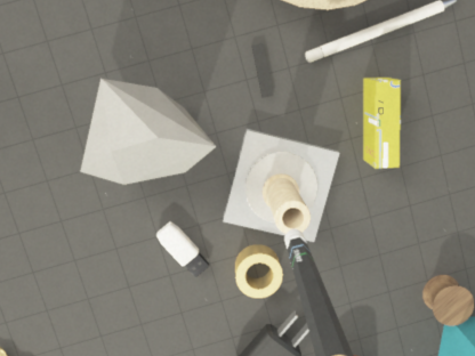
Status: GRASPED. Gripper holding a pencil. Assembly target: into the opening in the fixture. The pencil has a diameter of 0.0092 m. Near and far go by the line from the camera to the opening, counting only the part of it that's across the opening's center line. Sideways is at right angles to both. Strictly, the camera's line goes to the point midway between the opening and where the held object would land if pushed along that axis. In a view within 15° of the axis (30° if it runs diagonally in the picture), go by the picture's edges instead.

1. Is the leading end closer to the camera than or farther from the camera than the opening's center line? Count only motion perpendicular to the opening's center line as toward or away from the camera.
closer

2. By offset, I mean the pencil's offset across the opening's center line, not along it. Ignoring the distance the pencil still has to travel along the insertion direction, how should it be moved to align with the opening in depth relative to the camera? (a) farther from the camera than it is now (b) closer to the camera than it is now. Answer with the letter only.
a

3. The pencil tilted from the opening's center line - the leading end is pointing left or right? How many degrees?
1° right

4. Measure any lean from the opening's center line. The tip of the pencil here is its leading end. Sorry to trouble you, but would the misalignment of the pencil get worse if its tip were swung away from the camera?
Yes

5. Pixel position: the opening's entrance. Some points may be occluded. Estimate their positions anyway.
(292, 218)

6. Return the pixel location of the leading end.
(294, 238)

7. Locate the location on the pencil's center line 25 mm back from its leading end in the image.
(300, 254)

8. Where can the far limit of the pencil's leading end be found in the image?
(297, 244)

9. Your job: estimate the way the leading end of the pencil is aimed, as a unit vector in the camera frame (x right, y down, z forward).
[0.01, -0.01, 1.00]

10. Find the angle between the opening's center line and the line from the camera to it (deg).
23

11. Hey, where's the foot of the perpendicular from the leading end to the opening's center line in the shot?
(305, 243)

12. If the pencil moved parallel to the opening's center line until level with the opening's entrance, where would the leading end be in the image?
(283, 212)

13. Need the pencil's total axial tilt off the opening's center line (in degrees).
8
